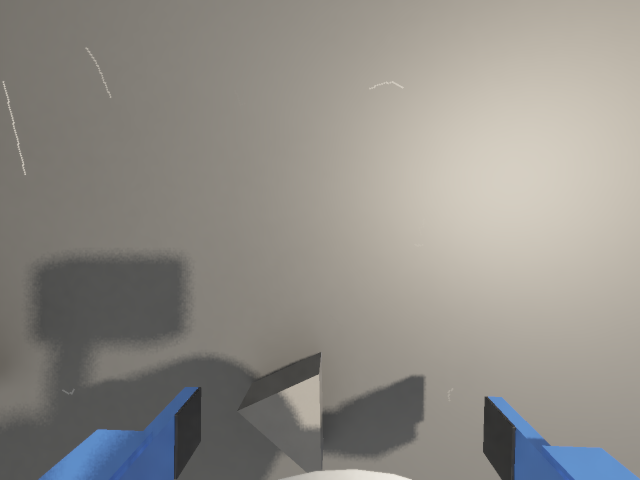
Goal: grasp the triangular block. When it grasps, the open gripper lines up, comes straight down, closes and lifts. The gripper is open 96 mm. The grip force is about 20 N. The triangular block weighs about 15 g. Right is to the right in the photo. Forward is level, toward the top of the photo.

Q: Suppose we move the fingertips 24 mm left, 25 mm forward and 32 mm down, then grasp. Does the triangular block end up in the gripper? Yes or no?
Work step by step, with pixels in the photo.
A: Open fingertips: [173, 320] and [396, 326]
Their height above the table: 4 mm
Way in: clear.
Between the pads: nothing. They close 4 mm to the side of it.
Answer: No
